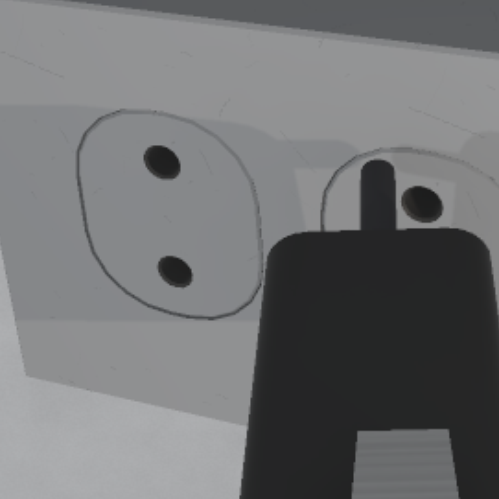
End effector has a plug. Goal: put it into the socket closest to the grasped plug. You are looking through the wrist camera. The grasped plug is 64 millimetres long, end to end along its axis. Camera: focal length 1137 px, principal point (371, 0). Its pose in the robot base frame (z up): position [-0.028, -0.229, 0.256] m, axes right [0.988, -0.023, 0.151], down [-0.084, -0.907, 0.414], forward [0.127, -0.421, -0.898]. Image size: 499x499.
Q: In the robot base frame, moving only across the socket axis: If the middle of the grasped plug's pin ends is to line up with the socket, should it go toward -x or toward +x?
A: +x
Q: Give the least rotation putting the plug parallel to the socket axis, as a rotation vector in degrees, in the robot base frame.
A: [-4, -17, -2]
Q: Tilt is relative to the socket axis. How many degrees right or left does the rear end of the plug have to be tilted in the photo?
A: 18° left.
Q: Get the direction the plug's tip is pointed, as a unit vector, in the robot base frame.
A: [0.15, 0.08, -0.99]
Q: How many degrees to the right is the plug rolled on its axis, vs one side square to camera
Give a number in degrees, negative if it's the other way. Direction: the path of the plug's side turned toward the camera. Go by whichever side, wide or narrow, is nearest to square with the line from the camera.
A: -1
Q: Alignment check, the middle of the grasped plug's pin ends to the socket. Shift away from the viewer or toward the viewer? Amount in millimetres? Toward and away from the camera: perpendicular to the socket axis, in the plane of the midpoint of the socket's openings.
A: away, 4 mm
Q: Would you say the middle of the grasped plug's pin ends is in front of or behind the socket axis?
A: in front
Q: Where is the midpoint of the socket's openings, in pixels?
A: (422, 263)
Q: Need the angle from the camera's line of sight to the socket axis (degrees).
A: 40 deg
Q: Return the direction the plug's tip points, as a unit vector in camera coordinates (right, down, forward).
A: [0.00, -0.49, 0.87]
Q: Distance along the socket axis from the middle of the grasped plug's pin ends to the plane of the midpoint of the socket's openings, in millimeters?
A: 3 mm
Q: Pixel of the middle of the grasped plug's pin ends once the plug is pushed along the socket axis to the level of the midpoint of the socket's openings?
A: (385, 216)
